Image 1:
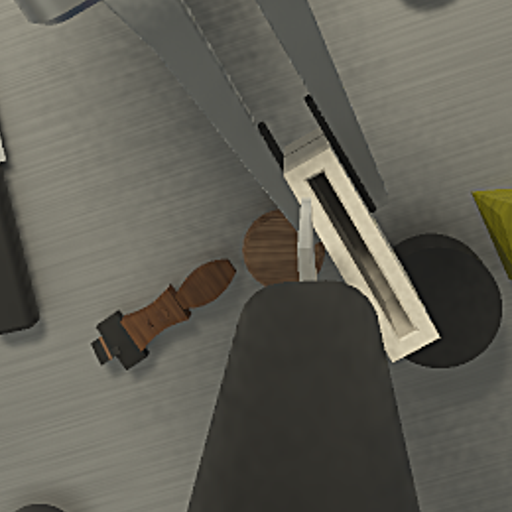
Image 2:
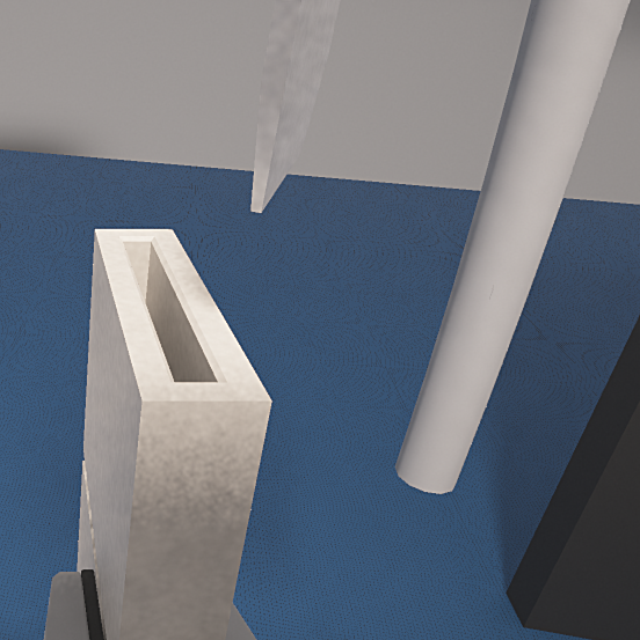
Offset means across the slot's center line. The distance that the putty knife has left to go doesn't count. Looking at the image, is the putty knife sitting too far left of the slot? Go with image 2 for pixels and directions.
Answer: No
